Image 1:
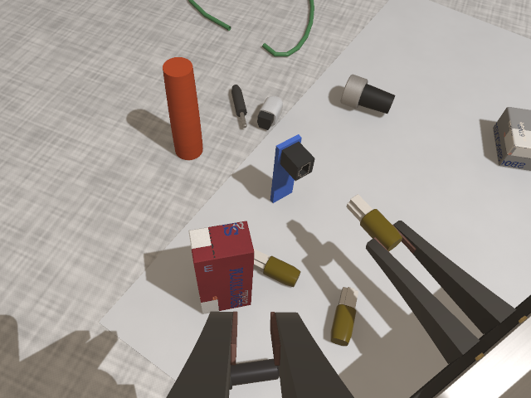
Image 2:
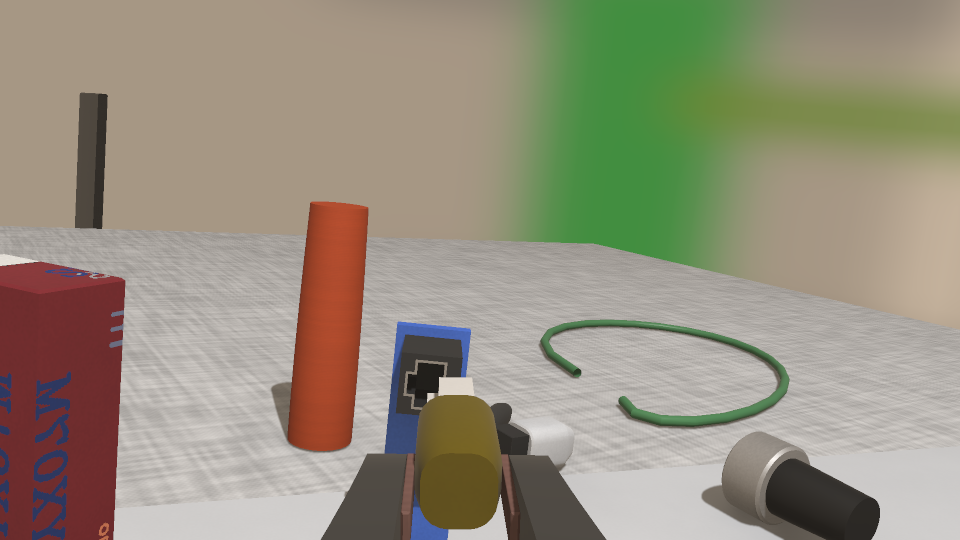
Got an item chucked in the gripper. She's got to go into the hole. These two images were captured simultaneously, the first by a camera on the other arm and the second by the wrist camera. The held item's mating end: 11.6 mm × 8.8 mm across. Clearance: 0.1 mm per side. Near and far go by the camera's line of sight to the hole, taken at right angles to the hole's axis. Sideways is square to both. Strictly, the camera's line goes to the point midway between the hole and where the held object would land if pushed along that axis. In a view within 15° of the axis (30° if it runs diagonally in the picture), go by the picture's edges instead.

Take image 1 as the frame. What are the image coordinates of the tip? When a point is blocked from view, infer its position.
(352,200)
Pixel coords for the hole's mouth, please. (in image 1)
(305,169)
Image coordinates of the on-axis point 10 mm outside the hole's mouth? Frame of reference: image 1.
(313,179)
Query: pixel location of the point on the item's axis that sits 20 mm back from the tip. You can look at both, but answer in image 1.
(373,222)
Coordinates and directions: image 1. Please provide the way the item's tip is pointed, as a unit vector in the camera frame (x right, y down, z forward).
[-0.57, -0.70, 0.43]
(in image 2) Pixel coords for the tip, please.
(454,405)
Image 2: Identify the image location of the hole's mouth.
(429,385)
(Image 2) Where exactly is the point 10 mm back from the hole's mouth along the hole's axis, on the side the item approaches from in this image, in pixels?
(428,398)
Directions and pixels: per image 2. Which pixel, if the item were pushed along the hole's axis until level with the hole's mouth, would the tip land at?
(452,349)
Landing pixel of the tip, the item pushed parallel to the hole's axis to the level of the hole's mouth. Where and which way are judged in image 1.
(312,158)
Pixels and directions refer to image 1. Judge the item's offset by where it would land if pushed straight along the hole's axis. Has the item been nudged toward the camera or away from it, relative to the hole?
Toward it
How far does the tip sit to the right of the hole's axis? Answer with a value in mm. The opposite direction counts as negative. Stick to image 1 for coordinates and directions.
9.4
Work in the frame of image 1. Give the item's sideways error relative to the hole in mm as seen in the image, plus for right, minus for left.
+9.4 mm
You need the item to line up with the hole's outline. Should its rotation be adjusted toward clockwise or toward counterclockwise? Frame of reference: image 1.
It should be adjusted toward clockwise.
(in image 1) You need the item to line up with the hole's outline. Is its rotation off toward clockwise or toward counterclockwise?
It's off toward counterclockwise.
